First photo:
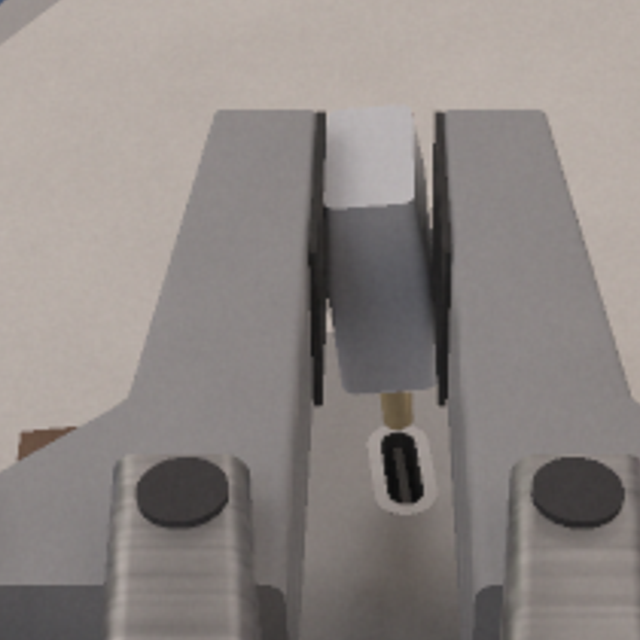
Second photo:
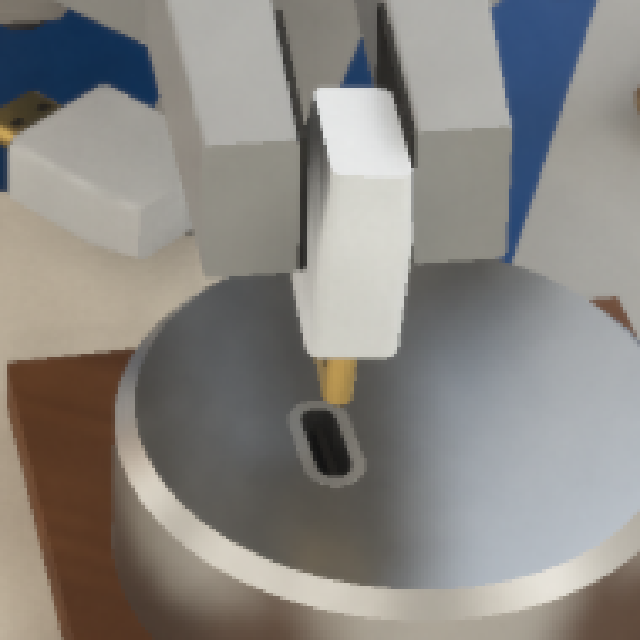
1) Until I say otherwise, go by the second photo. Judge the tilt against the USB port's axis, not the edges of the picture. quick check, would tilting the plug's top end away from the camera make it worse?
yes

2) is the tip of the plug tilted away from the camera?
no

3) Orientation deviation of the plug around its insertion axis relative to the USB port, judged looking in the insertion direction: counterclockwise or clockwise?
clockwise

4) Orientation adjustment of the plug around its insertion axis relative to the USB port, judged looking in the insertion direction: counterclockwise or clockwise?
counterclockwise

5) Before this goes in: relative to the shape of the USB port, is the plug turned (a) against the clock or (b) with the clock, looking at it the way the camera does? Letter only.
b

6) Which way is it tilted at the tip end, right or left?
left

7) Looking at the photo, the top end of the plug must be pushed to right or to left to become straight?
left
